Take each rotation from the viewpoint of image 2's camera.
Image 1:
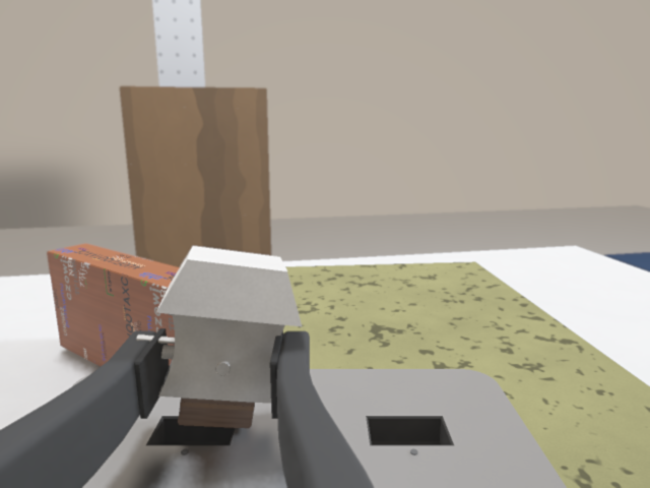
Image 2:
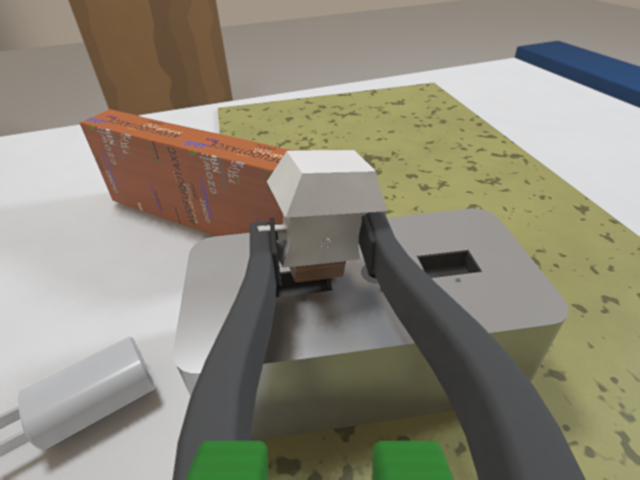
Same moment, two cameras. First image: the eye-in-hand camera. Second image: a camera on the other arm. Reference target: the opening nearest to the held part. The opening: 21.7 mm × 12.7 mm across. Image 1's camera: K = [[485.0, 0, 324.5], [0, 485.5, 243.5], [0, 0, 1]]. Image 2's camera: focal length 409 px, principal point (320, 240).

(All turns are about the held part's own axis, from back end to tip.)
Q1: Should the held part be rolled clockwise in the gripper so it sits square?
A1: Yes
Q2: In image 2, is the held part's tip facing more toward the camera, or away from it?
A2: Away
